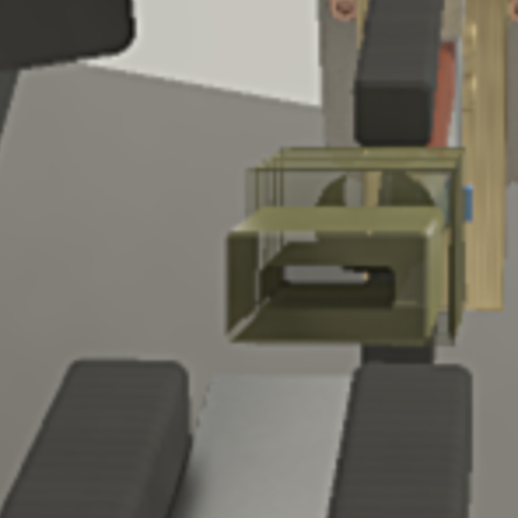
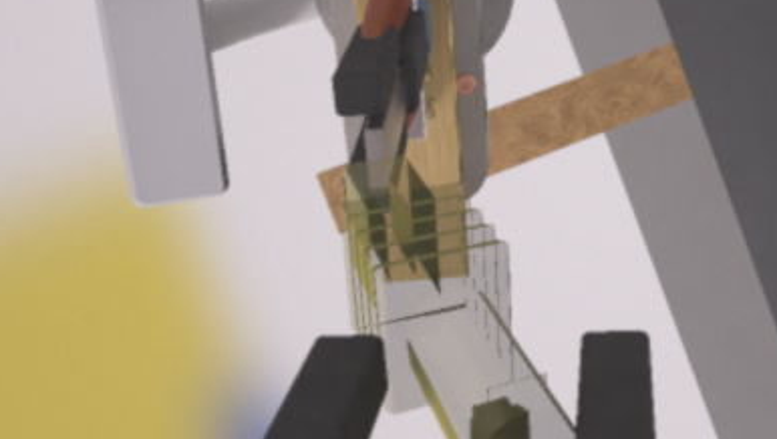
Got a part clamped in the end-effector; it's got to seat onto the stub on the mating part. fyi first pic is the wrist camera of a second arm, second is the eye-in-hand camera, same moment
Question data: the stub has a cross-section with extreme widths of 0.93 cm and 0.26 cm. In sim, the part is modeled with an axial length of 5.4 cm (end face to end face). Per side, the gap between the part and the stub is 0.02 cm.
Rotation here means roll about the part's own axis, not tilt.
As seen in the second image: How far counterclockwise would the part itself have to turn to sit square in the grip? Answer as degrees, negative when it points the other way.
2

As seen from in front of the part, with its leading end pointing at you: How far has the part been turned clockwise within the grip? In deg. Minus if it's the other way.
-2

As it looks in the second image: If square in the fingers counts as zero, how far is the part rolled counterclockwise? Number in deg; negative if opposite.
-2
